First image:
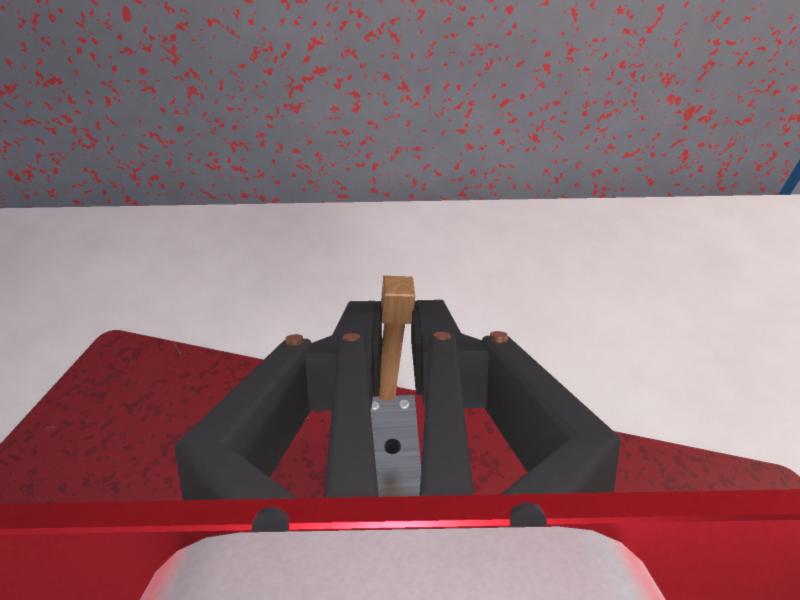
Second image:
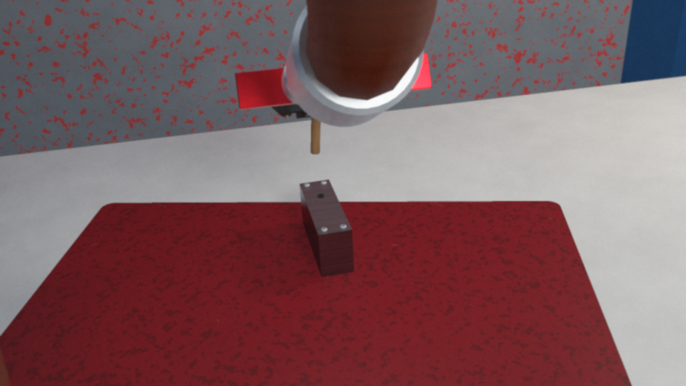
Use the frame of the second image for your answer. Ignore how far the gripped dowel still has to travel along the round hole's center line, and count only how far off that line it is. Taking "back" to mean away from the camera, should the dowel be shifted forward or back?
forward
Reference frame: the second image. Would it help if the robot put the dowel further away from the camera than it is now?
No
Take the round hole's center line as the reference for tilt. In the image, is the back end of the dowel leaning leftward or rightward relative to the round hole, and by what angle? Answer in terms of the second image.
Rightward, 5°
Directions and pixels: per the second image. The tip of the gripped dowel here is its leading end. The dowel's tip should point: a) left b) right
b
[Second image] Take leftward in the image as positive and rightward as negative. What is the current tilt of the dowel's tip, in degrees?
5°
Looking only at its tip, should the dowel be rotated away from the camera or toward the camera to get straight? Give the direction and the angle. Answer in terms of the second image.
Away from the camera, 3°
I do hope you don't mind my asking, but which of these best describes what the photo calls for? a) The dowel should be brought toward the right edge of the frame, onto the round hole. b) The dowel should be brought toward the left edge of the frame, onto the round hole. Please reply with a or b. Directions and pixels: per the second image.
a
